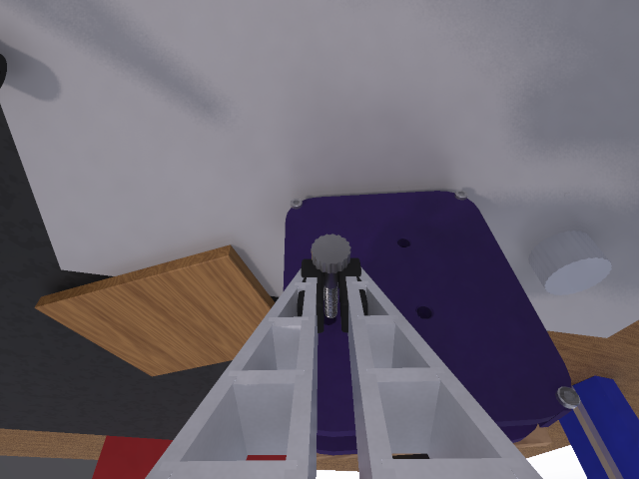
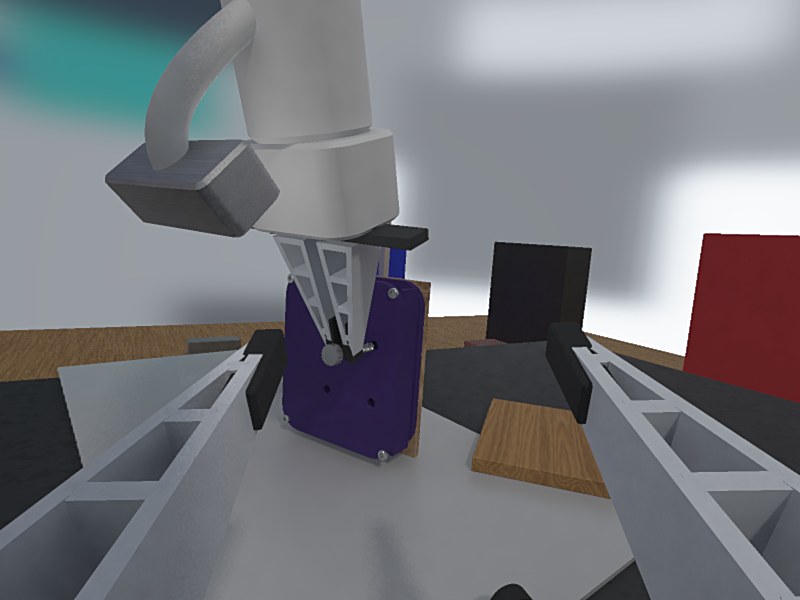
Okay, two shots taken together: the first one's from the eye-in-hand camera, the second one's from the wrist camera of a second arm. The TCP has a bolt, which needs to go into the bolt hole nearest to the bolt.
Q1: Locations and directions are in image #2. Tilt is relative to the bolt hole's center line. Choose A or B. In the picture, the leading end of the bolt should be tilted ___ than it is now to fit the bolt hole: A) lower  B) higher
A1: B

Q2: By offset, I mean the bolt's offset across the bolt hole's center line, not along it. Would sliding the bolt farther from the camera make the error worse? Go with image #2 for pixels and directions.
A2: Yes

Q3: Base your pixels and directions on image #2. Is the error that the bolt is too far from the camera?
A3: Yes

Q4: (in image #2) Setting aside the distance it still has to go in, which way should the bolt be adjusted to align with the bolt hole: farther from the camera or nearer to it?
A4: Nearer
